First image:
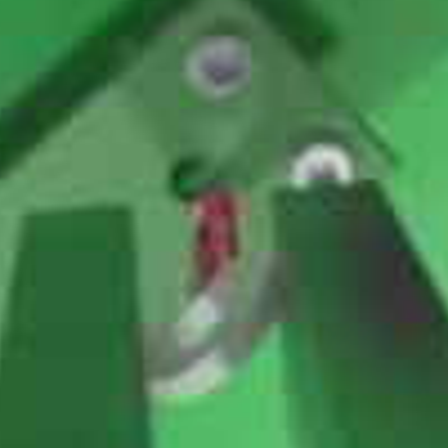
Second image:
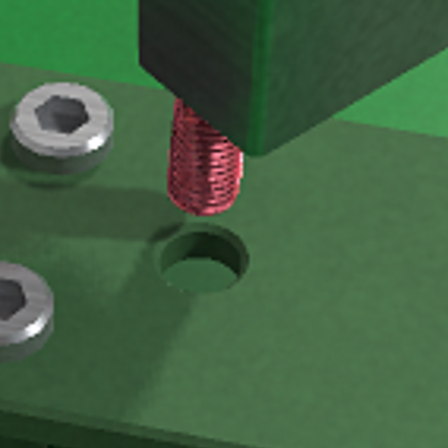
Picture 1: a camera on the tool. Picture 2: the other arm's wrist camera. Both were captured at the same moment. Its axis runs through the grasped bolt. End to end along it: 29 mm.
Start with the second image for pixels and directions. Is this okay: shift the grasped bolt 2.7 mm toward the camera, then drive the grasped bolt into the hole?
No. Tilt the grasped bolt's back end 3° left and 3° away from the camera, pivoting on its tip. Then make that move, and slide it straight in.
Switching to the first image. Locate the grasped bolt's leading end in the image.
[218, 206]
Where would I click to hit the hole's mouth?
[193, 180]
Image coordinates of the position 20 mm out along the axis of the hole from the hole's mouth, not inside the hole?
[202, 279]
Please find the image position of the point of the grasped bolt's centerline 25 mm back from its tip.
[211, 343]
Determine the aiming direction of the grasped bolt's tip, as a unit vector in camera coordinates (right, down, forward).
[0.02, -0.40, 0.92]
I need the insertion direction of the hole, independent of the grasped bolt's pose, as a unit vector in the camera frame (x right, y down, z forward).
[-0.05, -0.39, 0.92]
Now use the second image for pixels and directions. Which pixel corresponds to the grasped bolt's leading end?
[201, 189]
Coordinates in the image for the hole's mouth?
[201, 257]
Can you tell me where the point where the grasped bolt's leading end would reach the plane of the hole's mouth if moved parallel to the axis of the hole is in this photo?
[200, 220]
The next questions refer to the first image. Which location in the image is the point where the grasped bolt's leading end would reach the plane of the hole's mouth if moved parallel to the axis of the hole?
[217, 195]
